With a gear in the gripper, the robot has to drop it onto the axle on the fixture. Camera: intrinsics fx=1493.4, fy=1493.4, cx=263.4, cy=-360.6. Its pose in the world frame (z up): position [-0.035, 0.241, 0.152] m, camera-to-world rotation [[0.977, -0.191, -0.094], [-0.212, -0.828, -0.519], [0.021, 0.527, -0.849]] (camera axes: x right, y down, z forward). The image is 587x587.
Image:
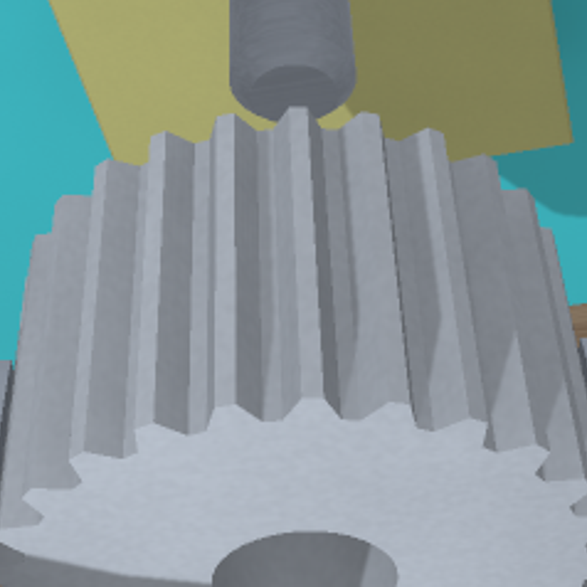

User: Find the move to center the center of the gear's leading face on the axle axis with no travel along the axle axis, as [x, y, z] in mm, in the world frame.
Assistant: [1.1, 1.1, 0.0]

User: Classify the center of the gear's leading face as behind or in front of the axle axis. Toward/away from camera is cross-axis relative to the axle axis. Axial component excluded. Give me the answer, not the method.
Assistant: Behind

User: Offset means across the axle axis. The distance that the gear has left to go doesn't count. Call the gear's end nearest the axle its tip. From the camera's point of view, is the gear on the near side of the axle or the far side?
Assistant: The far side.

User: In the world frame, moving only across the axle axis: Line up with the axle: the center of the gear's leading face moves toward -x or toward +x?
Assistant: +x

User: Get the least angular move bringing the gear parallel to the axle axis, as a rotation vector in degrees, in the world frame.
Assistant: [0, 0, 0]

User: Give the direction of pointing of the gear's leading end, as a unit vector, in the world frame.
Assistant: [0.00, 0.00, -1.00]

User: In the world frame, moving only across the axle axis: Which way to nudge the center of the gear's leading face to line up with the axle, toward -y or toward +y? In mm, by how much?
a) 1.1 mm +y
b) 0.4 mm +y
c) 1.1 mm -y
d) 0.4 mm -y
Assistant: a

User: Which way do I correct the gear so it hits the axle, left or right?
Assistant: right

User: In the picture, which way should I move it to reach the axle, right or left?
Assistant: right
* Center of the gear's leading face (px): [292, 289]
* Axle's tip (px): [293, 95]
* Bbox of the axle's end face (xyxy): [250, 64, 336, 124]
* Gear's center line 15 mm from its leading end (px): [300, 466]
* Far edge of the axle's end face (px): [294, 124]
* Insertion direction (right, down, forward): [-0.02, -0.53, 0.85]
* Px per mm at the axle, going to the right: 10.5
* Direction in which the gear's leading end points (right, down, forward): [-0.02, -0.53, 0.85]
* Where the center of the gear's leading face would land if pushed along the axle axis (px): [285, 104]
